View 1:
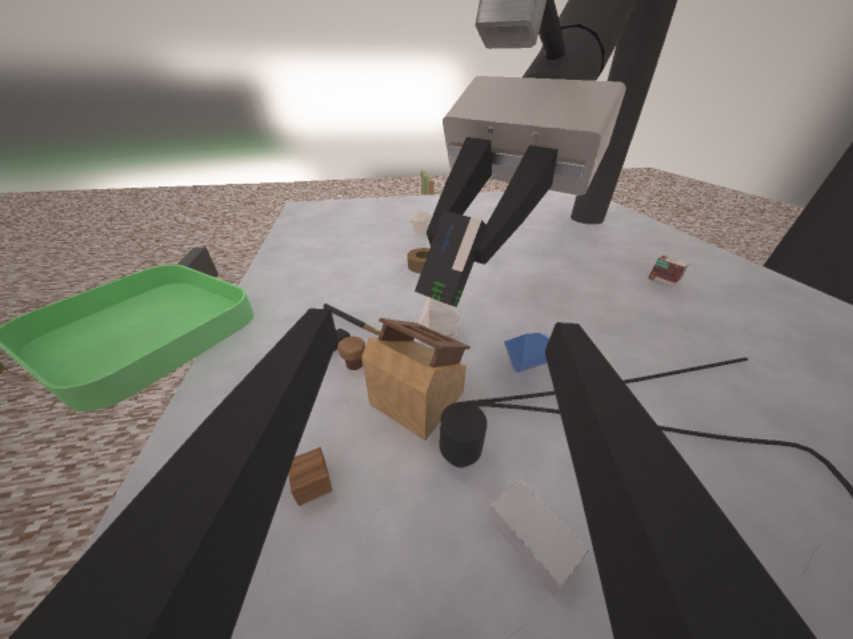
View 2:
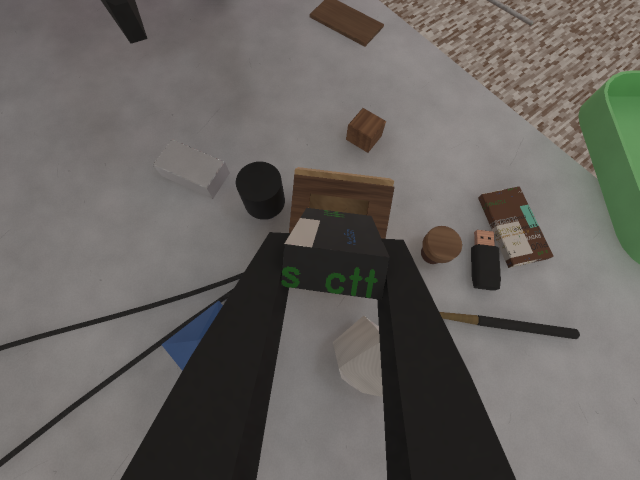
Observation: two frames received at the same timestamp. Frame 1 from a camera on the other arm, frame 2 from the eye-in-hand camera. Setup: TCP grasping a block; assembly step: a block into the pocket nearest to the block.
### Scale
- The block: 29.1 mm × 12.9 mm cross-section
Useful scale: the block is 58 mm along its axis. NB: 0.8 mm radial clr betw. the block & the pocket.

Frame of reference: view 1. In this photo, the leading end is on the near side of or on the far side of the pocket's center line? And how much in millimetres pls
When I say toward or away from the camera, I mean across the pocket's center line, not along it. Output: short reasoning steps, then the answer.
Leading end at (435, 299), pocket at (421, 332)
Gap along the axis ≈ 25.2 mm
Pushed straight in, it lands at (423, 332)
Its miss has a component of 0.4 px to the far side
Scale that way ≈ 0.21 px/mm
Offset = 0.4 / 0.21 = 1.9 mm
Final answer: far side, 1.9 mm
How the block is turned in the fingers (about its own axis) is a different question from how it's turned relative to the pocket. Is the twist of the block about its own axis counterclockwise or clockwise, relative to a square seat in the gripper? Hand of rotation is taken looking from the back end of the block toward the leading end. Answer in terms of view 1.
clockwise
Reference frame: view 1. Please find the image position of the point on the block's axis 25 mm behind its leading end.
(448, 265)
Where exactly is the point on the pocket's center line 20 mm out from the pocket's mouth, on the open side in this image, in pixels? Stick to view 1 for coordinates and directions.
(431, 306)
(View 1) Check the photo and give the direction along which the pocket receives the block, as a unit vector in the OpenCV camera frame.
[-0.34, 0.93, 0.10]
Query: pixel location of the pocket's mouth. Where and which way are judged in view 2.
(337, 211)
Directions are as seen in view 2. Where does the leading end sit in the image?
(337, 225)
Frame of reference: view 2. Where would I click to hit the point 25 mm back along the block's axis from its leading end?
(336, 240)
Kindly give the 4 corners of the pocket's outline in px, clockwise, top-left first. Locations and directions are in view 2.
(310, 193), (369, 200), (365, 228), (307, 220)
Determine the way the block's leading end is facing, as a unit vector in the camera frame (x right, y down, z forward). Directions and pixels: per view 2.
[0.06, -0.26, 0.96]
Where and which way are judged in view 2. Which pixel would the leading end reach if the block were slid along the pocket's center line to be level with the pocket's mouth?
(337, 214)
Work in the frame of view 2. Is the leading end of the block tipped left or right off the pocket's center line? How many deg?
0°
